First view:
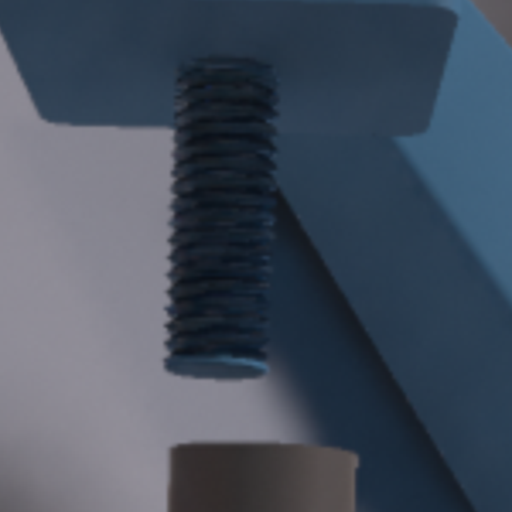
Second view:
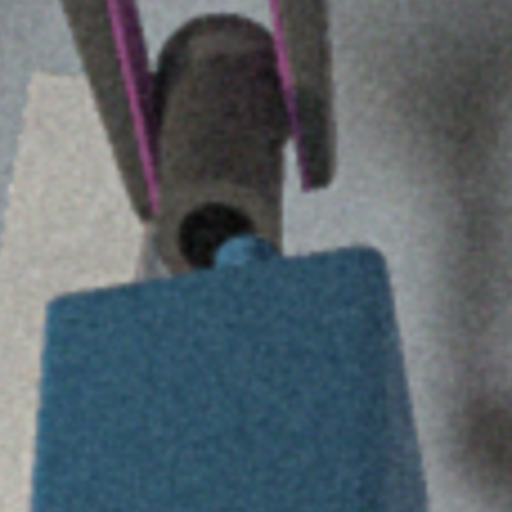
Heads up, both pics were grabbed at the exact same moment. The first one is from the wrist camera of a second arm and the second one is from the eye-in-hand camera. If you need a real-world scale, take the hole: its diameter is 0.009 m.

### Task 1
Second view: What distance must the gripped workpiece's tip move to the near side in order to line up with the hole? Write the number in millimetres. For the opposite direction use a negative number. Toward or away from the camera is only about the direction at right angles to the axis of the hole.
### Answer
-1.1
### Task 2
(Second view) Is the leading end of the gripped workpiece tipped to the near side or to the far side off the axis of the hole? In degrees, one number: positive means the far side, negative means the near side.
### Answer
0
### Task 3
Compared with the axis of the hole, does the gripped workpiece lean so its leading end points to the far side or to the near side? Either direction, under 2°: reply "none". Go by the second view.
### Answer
none
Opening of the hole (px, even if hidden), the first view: (262, 452)
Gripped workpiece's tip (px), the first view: (215, 372)
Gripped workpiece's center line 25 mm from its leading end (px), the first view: (229, 37)
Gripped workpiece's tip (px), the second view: (251, 268)
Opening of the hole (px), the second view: (219, 241)
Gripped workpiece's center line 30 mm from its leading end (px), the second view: (246, 466)
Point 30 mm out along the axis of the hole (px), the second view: (210, 433)
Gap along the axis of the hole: 5.7 mm
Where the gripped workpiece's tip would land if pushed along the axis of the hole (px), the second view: (252, 234)
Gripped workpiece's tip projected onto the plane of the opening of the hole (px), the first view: (212, 450)
